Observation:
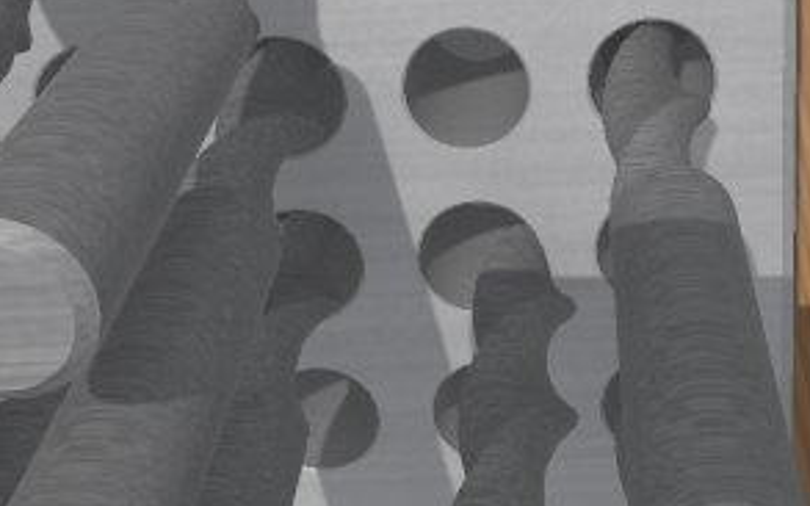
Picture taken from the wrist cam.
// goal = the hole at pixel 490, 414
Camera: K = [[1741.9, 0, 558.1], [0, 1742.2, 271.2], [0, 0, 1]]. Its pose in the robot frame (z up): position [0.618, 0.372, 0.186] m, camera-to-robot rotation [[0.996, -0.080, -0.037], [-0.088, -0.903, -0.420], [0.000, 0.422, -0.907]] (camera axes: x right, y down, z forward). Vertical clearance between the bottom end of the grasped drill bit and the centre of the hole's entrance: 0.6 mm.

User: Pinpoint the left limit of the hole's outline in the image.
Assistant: [432, 410]
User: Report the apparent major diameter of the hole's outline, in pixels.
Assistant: 115
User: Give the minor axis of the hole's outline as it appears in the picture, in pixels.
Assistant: 100
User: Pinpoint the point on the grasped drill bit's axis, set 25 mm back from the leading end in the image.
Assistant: [521, 360]
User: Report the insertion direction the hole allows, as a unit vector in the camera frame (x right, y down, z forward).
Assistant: [0.00, -0.42, 0.91]
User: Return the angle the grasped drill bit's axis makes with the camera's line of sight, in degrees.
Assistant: 20
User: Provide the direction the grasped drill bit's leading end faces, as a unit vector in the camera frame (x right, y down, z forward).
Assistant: [0.00, -0.34, 0.94]
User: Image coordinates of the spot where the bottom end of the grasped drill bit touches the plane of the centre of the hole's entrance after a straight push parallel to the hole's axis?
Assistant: [527, 267]
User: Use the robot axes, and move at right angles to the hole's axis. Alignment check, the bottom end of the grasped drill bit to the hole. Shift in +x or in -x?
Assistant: -x
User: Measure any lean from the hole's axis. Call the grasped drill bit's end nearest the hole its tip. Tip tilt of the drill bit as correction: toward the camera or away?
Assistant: As correction, the tip should be tilted 5° toward the camera.
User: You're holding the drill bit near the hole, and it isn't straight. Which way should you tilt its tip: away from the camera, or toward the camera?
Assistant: toward
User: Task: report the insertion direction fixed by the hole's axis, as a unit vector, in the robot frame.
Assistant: [0.00, 0.00, -1.00]
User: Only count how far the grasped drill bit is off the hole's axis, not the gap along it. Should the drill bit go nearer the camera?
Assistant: No
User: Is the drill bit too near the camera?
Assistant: Yes
